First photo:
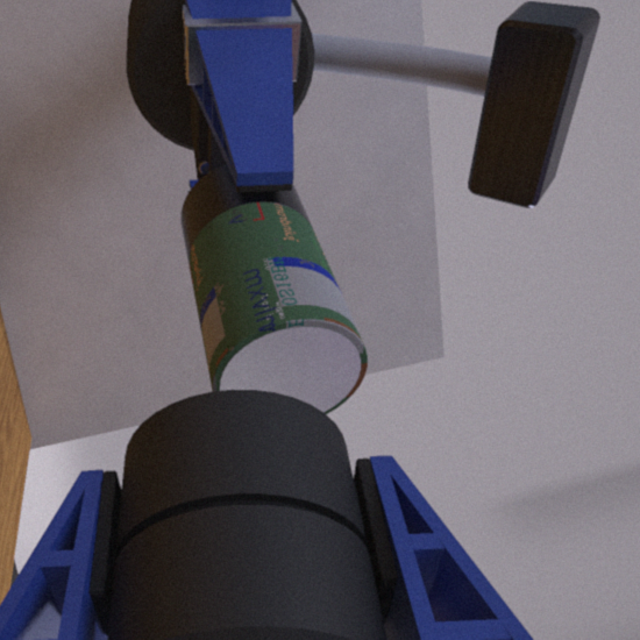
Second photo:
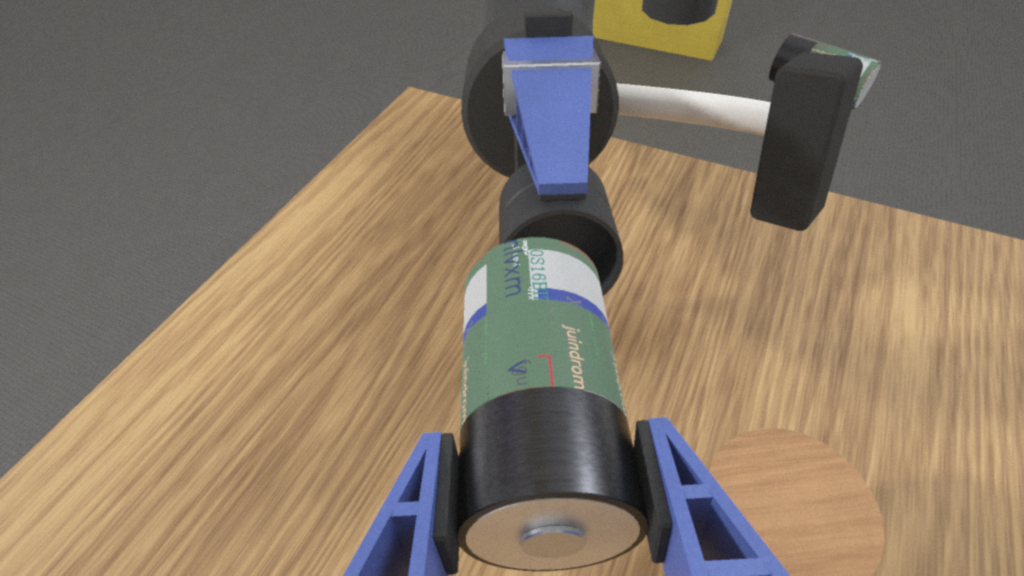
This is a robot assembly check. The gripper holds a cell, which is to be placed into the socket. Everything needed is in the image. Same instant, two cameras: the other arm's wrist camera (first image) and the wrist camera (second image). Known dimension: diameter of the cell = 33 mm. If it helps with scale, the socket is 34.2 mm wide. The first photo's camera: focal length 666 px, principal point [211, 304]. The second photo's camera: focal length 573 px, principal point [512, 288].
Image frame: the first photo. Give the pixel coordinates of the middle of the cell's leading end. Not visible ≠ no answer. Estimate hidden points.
[290, 379]
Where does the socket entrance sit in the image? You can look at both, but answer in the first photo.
[235, 463]
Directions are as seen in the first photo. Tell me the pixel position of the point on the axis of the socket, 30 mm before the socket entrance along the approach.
[228, 338]
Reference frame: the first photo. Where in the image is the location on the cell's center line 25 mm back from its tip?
[266, 300]
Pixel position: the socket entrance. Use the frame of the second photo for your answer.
[561, 264]
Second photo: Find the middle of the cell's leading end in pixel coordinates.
[531, 287]
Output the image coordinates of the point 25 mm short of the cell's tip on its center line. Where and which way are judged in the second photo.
[538, 369]
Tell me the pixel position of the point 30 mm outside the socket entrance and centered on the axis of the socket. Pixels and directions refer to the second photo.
[571, 332]
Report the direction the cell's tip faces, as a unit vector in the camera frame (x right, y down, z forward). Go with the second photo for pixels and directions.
[-0.03, -0.70, 0.71]
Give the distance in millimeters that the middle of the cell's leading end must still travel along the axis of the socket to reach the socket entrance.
26.9 mm
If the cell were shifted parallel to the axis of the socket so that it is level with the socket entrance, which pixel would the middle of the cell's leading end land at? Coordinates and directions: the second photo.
[527, 229]
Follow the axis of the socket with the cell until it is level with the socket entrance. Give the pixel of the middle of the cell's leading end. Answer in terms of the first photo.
[307, 492]
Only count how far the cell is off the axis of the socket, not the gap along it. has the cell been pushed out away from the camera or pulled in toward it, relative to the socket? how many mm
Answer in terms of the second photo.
pulled in toward the camera, 13.3 mm
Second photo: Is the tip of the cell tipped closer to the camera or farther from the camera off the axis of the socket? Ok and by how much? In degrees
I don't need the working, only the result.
7° closer
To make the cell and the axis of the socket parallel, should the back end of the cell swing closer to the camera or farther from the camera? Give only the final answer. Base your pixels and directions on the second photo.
closer
